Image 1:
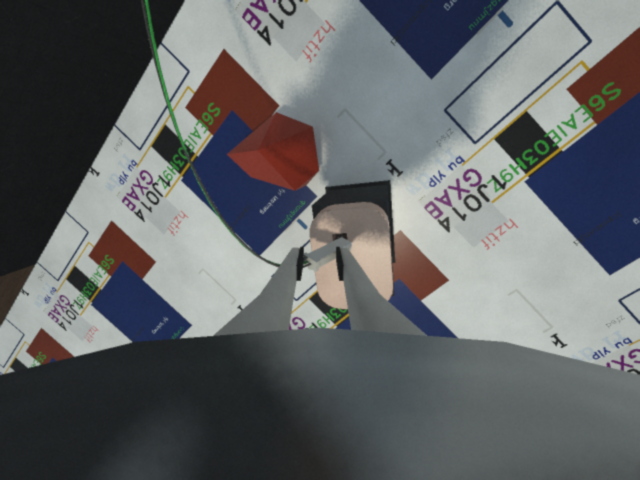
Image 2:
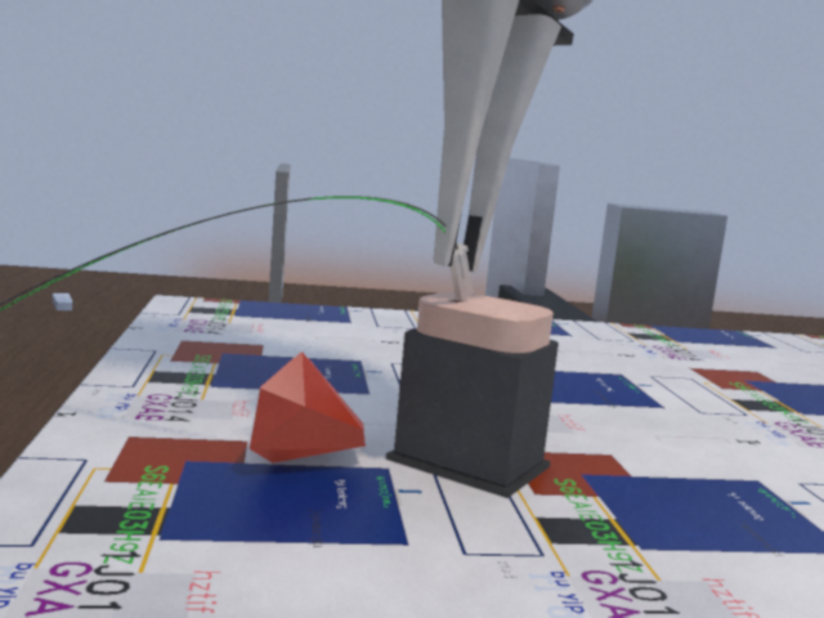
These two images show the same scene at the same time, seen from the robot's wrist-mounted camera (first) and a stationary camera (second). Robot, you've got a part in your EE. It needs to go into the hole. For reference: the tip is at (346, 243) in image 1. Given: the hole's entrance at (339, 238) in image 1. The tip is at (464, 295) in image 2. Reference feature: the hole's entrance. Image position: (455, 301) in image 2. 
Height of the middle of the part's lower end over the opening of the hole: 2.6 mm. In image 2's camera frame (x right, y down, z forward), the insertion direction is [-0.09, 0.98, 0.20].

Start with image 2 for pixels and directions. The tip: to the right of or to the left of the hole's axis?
Right

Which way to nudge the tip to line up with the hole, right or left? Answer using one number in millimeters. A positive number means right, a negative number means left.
-3.4

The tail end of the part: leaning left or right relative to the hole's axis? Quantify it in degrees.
Left, 13°

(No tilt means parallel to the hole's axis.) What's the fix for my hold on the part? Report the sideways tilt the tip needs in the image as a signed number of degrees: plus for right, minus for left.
-13°

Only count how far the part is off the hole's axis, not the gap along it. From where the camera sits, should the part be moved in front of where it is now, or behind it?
in front

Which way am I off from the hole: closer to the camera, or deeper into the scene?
Deeper into the scene.

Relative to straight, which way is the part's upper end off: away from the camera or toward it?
Its upper end is off toward the camera.

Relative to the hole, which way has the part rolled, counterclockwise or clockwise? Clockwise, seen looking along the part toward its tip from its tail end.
Clockwise

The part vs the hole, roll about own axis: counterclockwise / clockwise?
Clockwise

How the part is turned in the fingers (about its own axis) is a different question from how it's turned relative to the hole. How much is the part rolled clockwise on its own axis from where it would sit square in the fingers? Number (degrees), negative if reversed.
6
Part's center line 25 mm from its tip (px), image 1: (309, 262)
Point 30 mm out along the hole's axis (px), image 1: (329, 260)
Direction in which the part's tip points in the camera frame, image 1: [0.70, -0.32, 0.64]
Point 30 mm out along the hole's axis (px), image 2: (462, 232)
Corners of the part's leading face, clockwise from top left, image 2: (454, 297), (466, 288), (473, 292), (462, 301)
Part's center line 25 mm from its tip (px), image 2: (455, 250)
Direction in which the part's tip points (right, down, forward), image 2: [0.18, 0.73, 0.66]
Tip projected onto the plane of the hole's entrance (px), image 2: (463, 301)
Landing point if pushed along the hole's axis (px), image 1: (347, 241)
